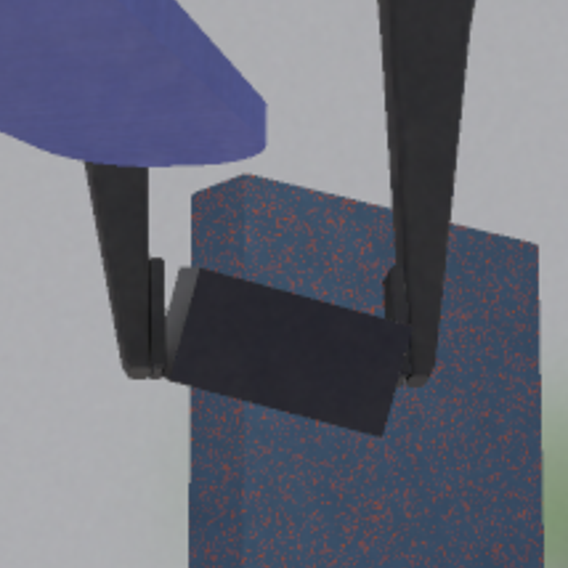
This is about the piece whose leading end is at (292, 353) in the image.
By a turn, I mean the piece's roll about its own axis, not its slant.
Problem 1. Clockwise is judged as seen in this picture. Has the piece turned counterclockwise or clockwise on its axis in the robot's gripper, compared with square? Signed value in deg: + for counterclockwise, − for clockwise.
-13
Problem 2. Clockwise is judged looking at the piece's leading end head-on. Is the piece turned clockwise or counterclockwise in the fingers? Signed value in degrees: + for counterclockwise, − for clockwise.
-13
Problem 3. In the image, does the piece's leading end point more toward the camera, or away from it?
Toward
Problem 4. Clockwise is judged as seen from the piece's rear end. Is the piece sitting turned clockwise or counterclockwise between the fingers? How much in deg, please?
Counterclockwise, 13°
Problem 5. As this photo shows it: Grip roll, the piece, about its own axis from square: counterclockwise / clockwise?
Clockwise
